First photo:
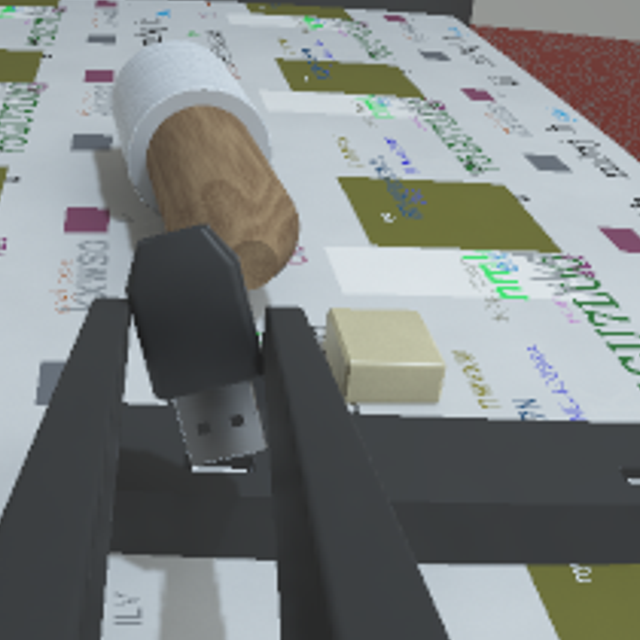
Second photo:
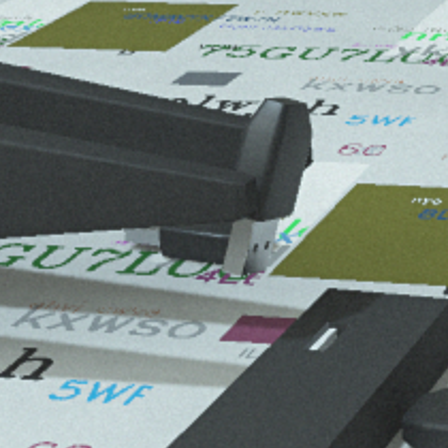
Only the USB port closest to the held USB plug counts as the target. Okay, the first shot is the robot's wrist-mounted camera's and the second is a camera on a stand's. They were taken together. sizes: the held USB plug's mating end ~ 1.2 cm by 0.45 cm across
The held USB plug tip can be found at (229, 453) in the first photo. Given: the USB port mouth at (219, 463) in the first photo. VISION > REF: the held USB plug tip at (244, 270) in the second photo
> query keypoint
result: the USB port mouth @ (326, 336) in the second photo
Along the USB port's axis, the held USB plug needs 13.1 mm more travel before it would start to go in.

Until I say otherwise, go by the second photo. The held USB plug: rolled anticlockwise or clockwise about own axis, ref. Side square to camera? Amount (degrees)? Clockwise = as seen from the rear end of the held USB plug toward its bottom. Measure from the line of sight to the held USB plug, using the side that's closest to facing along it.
Clockwise, 23°
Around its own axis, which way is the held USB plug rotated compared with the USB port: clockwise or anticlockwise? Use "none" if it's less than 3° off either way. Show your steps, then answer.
Across its bottom, its midline runs from (234, 267) to (254, 273)
Matched to the USB port, that would run from (234, 267) to (254, 273)
So it's rolled about 0°
Final answer: none
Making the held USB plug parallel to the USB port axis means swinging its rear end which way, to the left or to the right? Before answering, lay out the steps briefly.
Bottom at (244, 270)
30 mm back along its center line: (280, 127)
If it were straight, that would be at (228, 130)
The difference has a component of 51.0 px to the right
At about 5.16 px/mm, that's 51.0 / 5.16 = 9.9 mm
Its rear end leans asin(9.9 / 30) = 19° that way, so its bottom points to the left
Final answer: Left
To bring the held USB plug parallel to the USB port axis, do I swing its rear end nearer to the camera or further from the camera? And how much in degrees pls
Nearer, 10°
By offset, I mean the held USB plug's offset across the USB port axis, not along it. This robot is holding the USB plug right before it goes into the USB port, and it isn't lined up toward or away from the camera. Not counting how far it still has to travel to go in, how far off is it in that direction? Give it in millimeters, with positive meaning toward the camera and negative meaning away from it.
-7.5 mm
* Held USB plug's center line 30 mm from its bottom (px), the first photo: (181, 269)
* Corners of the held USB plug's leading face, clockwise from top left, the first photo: (192, 456), (266, 439), (267, 449), (191, 467)
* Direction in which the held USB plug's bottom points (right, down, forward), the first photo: [0.25, 0.94, 0.22]
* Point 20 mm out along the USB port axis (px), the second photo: (318, 244)
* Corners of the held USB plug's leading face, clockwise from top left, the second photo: (220, 271), (247, 264), (267, 270), (241, 277)
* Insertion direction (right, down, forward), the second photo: [0.03, 0.95, 0.31]
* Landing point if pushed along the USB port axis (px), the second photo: (250, 329)
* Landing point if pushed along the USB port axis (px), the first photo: (223, 520)
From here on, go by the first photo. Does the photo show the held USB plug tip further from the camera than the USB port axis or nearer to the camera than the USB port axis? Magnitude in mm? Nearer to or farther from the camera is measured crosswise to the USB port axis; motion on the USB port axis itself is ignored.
Nearer, 16.6 mm
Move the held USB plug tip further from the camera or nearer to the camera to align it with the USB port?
Further
